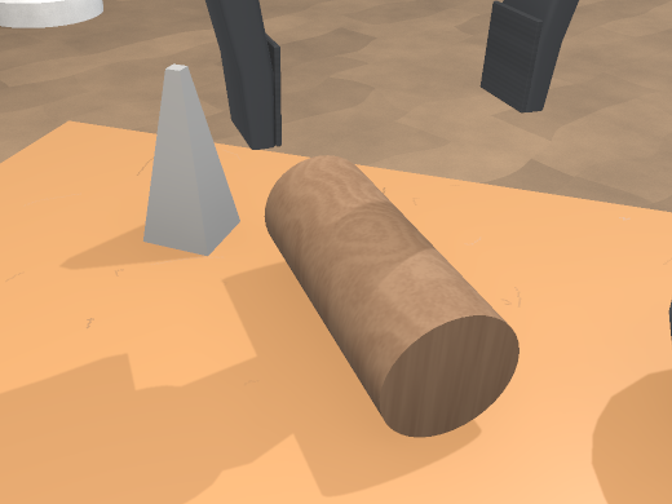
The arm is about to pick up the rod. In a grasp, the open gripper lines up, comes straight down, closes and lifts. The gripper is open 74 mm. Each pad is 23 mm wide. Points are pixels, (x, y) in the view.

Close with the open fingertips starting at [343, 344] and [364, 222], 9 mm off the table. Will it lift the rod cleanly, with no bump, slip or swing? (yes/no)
no
